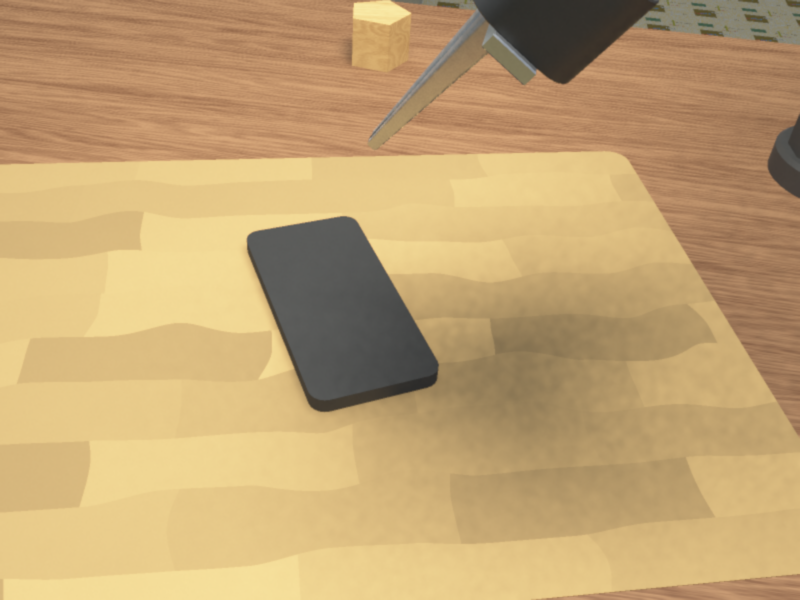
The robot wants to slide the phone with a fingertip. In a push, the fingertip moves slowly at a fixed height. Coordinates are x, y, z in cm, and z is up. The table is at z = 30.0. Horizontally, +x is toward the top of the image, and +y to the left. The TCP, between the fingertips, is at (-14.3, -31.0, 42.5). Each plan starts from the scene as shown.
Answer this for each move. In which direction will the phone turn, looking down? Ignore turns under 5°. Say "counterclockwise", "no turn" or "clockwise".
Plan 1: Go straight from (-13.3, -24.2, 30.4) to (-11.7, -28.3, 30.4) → no turn
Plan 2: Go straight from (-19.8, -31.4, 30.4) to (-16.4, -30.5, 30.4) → no turn
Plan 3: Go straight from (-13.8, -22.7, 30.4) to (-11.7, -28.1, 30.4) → no turn
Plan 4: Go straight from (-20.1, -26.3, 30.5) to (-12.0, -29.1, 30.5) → counterclockwise
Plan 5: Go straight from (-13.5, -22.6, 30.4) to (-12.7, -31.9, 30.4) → counterclockwise
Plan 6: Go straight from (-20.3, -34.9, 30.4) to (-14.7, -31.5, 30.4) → no turn
